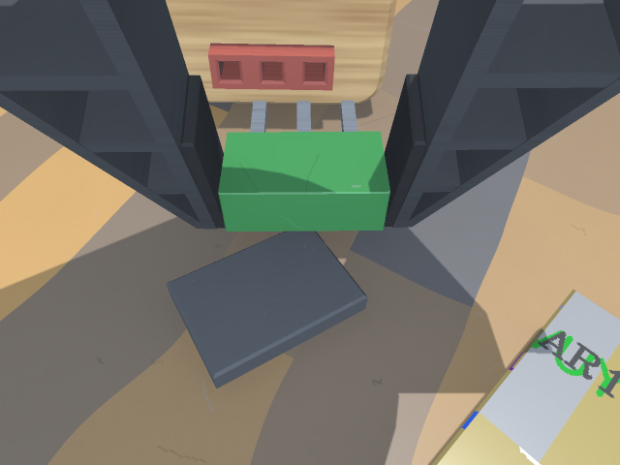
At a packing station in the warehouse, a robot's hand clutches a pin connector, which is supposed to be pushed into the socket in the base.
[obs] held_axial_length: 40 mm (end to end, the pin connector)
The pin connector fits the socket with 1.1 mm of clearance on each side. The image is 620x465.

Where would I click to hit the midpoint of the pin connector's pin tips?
(303, 106)
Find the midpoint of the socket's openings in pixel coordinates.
(272, 73)
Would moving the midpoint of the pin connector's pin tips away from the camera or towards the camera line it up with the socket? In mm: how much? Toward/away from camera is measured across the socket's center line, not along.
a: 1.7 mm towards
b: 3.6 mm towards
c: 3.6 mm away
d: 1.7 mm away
b
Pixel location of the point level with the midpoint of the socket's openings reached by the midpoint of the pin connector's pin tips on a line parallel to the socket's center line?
(303, 85)
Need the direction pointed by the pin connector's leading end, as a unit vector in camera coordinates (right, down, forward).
[-0.01, -0.77, 0.64]
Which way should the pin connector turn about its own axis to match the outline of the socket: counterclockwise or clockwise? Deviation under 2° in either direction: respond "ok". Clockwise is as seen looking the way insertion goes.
ok
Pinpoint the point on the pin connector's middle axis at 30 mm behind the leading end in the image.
(304, 182)
